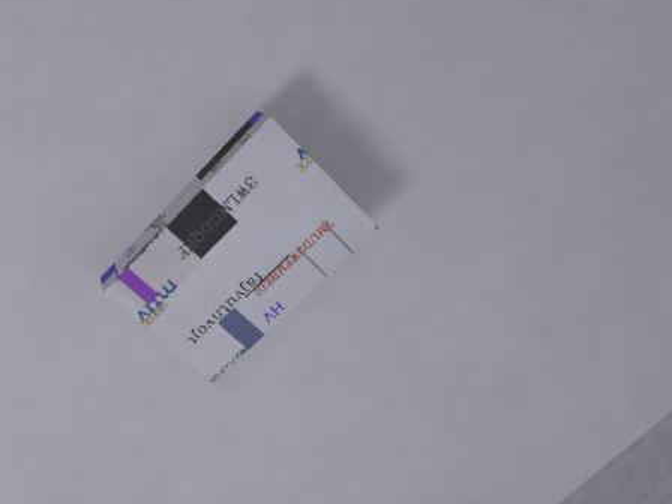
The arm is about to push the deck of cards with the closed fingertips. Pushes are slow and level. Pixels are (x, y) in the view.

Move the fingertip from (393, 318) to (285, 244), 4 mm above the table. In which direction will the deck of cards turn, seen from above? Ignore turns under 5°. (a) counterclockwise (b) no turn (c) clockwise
a
